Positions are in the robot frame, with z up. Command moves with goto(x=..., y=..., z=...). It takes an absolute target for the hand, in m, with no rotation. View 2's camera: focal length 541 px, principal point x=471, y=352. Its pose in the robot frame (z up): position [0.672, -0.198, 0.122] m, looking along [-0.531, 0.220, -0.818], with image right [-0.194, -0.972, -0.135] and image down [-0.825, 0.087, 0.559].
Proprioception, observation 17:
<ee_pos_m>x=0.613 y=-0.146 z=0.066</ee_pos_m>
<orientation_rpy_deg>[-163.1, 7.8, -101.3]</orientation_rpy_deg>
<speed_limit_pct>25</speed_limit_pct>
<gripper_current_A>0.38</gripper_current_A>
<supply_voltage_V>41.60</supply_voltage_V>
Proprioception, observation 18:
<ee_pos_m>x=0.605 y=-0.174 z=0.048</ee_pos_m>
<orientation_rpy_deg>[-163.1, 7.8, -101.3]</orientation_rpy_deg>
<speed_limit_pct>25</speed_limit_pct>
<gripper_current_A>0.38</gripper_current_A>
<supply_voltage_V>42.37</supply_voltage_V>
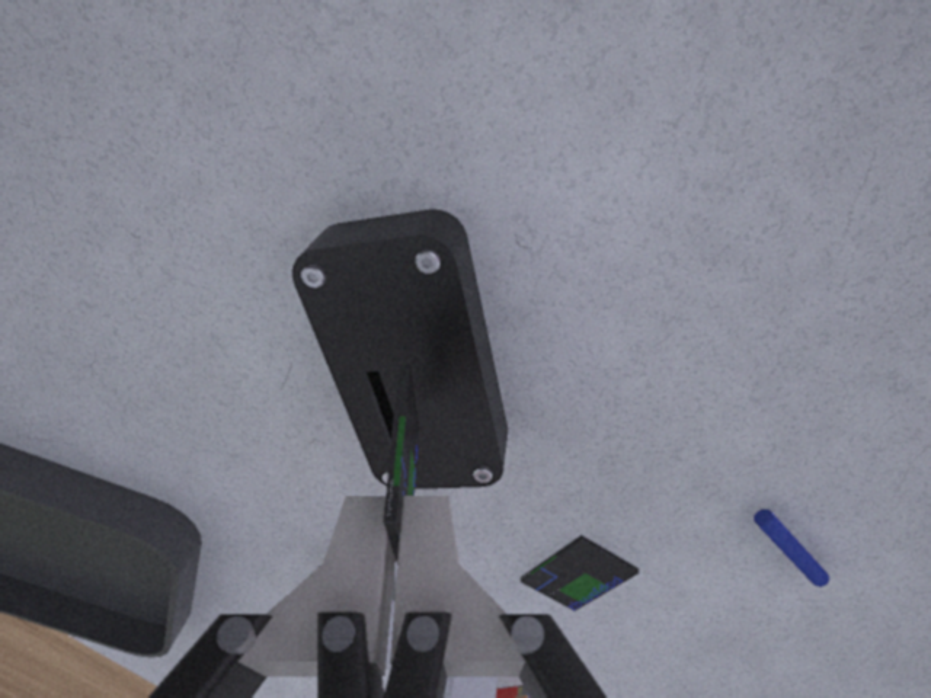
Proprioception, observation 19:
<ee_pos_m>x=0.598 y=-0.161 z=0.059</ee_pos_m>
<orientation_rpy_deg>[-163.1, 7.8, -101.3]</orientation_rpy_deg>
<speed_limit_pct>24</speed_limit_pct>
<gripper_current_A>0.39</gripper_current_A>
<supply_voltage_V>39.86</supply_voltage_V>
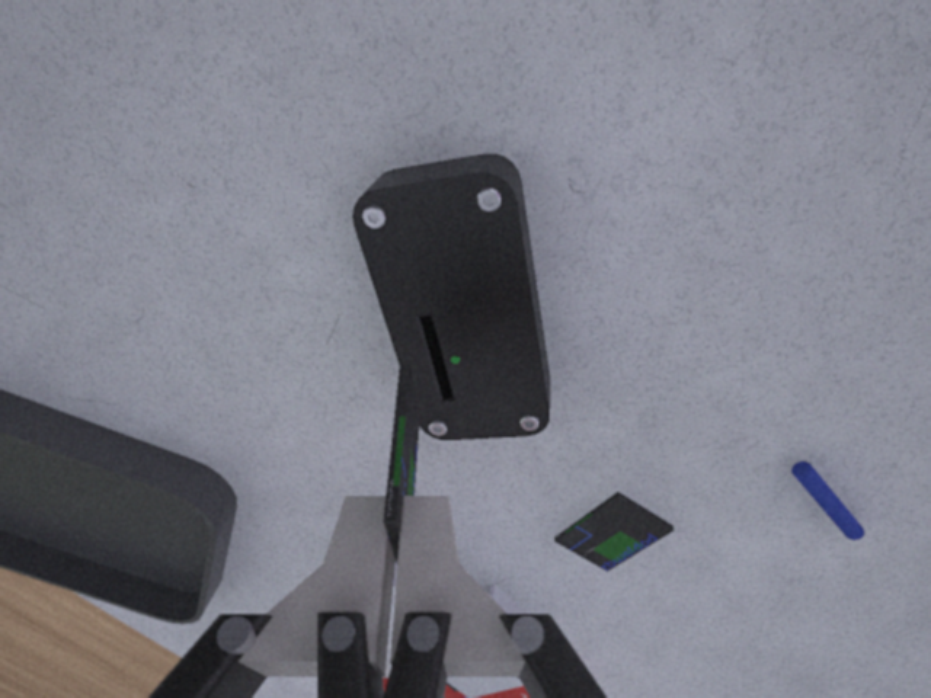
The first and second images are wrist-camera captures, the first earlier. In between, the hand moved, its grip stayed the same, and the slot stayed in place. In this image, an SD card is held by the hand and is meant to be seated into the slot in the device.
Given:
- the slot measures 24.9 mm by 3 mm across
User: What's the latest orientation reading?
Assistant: [-163.1, 7.8, -101.3]
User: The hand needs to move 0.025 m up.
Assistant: goto(x=0.598, y=-0.161, z=0.084)
